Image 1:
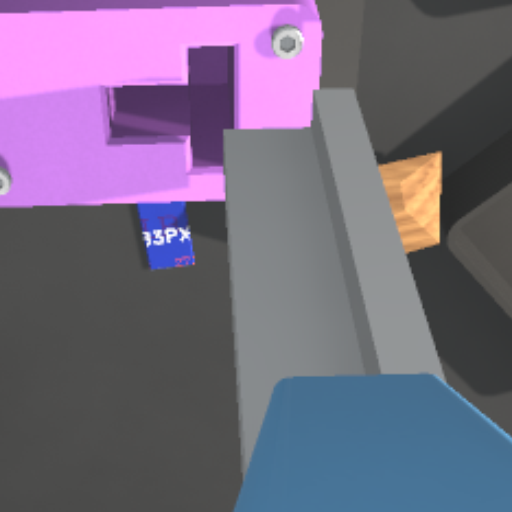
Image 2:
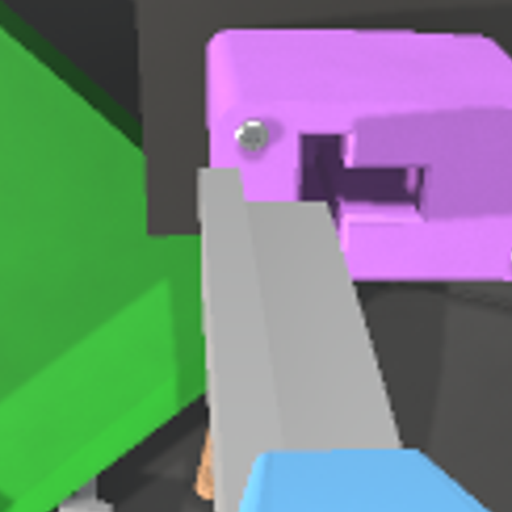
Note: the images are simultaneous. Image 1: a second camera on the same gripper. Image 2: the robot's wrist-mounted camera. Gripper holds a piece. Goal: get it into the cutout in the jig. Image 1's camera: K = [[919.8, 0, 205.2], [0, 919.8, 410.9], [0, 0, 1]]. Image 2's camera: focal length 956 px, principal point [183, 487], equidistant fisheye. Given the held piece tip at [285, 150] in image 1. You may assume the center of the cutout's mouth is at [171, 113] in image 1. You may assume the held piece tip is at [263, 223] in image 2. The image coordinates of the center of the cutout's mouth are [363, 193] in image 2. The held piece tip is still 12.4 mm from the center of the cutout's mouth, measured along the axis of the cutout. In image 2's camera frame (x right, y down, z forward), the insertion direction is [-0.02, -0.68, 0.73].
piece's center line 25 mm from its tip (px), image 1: [300, 237]
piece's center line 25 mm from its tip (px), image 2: [279, 309]
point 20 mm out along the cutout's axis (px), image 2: [386, 251]
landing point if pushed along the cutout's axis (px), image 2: [256, 189]
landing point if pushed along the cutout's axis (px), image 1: [279, 114]

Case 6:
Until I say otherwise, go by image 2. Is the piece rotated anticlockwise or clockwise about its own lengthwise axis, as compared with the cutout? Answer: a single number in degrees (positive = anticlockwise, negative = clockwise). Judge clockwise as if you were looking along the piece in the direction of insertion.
0

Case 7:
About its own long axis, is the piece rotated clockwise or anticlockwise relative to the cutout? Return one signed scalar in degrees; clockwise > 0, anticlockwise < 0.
0

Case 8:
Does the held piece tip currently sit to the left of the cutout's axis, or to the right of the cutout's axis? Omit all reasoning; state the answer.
left

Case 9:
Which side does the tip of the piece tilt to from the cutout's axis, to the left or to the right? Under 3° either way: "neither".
neither

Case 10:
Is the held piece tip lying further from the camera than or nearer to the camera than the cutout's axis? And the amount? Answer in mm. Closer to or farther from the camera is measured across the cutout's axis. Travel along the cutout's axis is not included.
nearer, 6 mm

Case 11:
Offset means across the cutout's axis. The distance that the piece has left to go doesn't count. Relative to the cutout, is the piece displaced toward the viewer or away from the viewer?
Toward the viewer

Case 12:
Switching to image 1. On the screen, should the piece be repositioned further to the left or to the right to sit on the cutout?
It should be repositioned further to the left.

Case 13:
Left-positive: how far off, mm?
-18 mm
